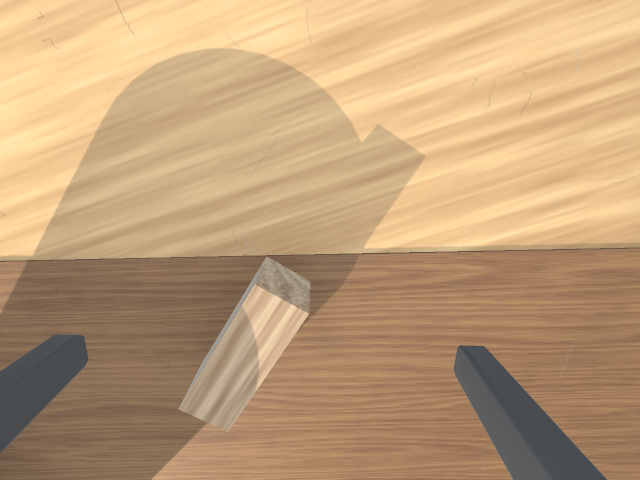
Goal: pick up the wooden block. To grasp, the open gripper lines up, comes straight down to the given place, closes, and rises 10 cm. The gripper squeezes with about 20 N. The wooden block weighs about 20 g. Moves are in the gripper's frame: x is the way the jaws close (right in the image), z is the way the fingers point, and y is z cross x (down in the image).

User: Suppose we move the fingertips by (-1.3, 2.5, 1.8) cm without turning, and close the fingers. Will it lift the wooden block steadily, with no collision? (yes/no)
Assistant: no

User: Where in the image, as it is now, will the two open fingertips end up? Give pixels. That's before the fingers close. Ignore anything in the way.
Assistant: (96, 378) and (385, 386)

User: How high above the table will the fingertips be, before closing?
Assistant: 3.5 cm

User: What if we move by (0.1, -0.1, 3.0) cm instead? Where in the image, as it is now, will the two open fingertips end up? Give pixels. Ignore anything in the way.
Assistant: (147, 293) and (424, 301)
